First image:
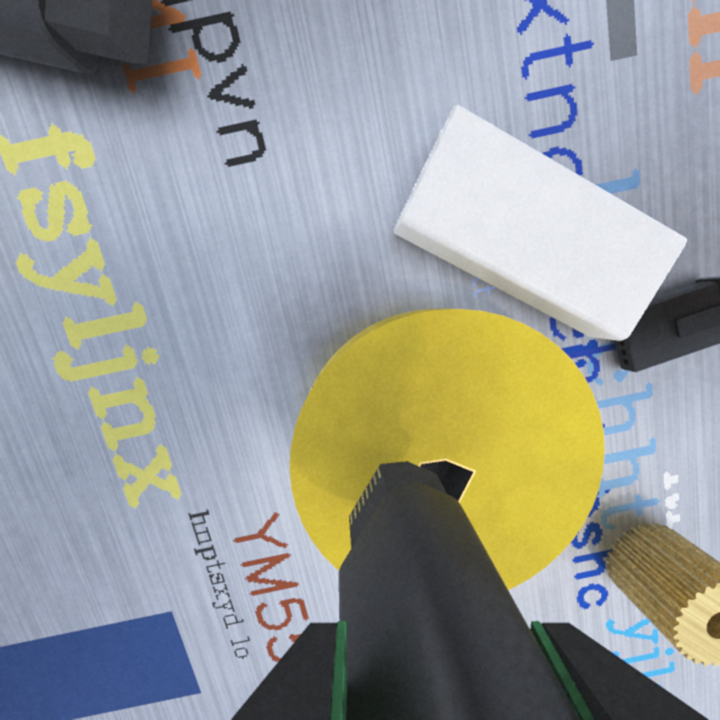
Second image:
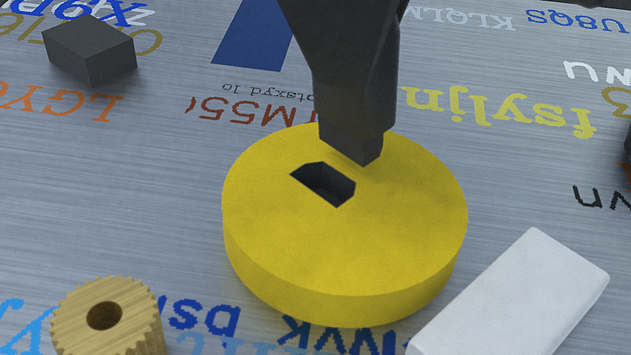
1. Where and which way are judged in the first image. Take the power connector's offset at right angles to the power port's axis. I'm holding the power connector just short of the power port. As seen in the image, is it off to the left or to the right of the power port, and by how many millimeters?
To the left, 10.4 mm

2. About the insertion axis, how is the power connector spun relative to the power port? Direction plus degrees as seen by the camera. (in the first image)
CW 4°

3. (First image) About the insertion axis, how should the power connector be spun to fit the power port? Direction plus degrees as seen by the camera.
CCW 4°

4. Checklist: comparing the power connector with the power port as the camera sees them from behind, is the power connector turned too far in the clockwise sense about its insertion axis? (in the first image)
Yes

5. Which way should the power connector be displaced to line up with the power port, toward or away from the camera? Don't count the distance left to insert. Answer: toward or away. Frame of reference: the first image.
away

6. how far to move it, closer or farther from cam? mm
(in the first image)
farther, 9.1 mm

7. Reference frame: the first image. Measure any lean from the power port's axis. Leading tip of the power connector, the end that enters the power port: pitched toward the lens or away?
Toward the lens

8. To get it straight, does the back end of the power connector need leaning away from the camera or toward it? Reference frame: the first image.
Toward the camera

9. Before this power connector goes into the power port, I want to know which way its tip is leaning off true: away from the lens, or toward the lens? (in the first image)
Toward the lens
